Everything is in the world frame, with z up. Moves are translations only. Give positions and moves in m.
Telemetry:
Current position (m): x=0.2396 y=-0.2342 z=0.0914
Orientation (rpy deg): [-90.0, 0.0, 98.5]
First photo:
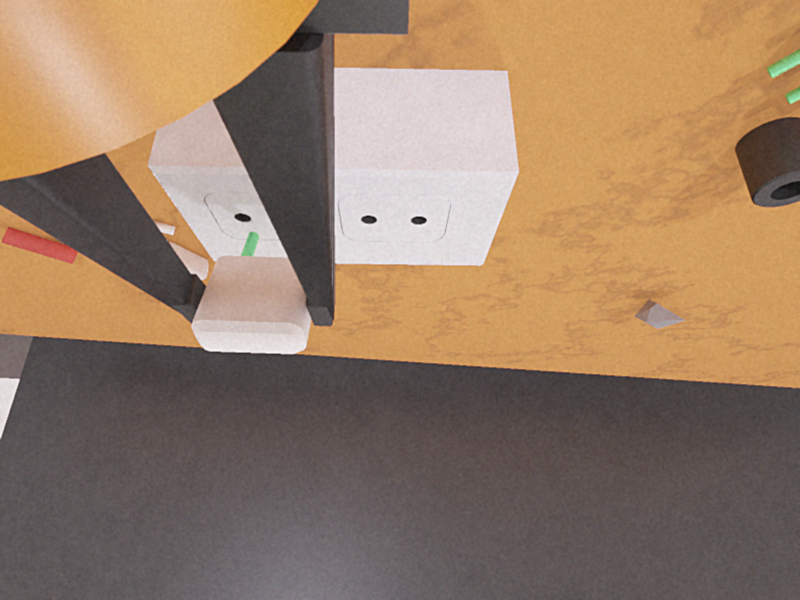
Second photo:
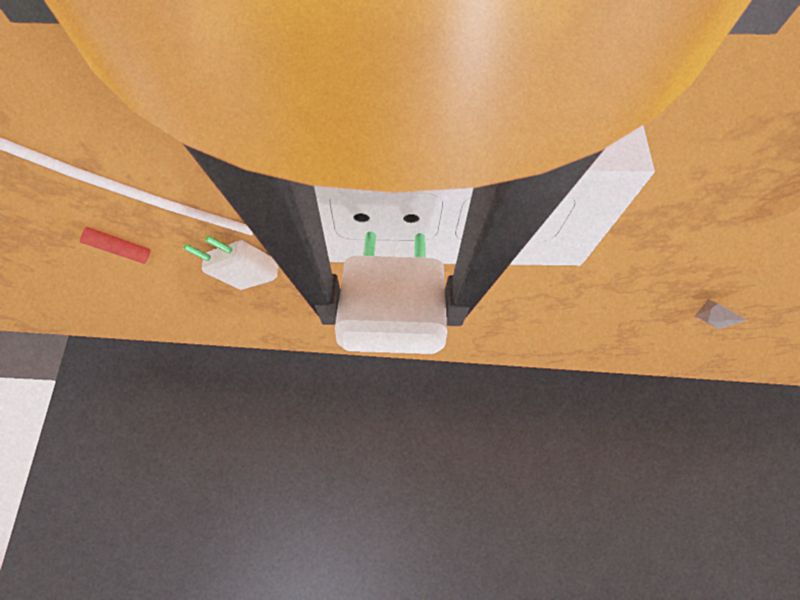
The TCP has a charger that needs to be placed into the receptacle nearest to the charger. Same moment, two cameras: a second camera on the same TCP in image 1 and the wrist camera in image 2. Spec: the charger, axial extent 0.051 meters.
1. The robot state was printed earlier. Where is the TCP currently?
x=0.2396 y=-0.2342 z=0.0914
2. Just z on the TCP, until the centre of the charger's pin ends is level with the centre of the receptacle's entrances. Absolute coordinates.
x=0.2396 y=-0.2342 z=0.0868
